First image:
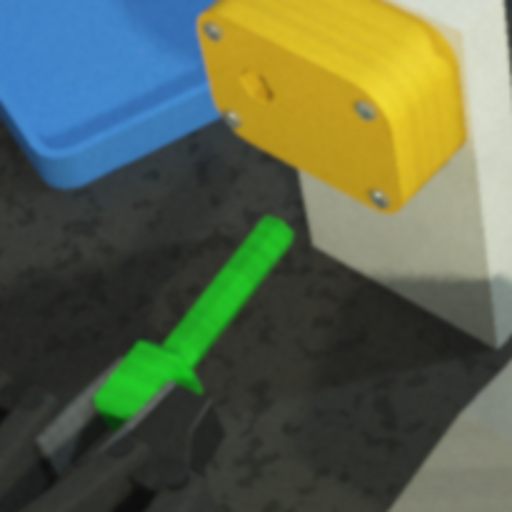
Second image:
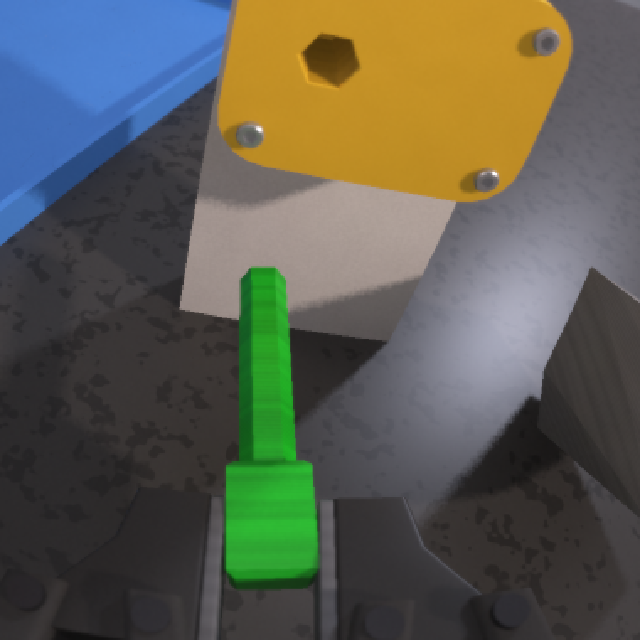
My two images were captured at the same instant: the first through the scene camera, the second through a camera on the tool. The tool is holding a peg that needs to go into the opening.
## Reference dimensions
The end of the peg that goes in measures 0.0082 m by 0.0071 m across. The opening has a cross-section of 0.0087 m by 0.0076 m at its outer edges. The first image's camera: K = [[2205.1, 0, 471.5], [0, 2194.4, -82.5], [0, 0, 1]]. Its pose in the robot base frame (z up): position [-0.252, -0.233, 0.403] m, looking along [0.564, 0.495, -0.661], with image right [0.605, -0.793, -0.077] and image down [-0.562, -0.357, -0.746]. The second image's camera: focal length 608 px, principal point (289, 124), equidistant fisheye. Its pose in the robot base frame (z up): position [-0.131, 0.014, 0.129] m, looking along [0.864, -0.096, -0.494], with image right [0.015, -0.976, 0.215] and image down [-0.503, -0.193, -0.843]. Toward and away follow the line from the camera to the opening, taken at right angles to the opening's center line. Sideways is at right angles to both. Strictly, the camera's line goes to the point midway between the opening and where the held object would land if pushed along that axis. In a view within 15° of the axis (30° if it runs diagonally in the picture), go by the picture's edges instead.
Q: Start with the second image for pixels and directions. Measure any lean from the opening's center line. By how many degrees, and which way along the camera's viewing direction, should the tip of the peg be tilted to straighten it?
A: 6° away from the camera

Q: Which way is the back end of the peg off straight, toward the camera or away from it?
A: Away from the camera, by 6°.

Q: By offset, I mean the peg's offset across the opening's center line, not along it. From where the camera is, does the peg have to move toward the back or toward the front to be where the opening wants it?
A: front

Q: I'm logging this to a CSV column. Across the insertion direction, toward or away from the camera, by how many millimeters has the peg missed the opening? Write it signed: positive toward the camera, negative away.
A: -41.7

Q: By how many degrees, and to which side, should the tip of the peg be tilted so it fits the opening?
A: 4° to the right

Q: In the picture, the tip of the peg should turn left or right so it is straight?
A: right

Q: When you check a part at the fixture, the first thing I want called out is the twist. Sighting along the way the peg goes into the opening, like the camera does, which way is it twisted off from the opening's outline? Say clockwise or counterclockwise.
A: counterclockwise

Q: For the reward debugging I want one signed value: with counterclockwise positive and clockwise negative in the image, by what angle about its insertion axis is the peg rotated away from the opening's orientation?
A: 10°

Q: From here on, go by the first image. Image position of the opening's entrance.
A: (256, 86)

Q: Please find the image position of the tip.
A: (279, 228)

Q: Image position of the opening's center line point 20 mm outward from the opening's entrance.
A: (187, 149)

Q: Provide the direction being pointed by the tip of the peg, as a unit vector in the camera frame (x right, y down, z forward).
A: [0.53, -0.66, 0.54]

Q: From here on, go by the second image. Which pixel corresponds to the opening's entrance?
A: (329, 61)

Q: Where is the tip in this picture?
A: (262, 278)

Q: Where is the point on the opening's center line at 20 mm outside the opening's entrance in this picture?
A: (337, 135)

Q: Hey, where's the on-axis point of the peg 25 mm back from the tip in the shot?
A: (266, 402)

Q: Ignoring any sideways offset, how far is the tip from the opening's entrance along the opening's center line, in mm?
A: 0.6 mm

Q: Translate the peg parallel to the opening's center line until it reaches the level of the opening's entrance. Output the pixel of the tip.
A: (263, 276)

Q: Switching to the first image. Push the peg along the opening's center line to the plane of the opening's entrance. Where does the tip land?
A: (281, 226)
